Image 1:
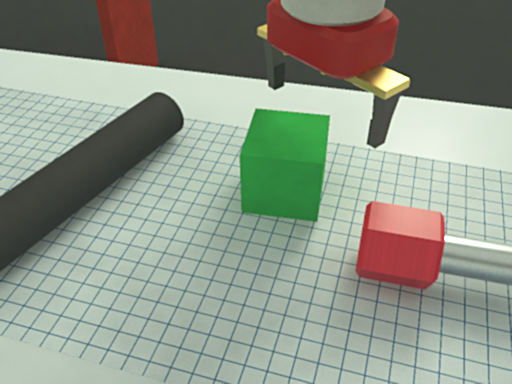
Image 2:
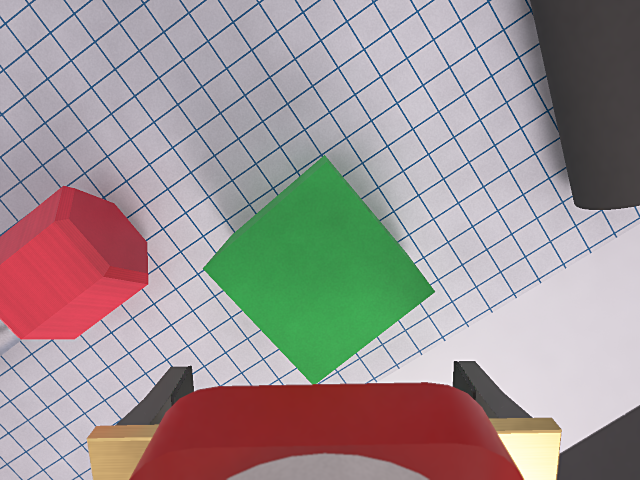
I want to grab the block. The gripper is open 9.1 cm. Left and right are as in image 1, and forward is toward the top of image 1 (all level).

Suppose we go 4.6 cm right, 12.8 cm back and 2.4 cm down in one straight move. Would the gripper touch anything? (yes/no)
yes
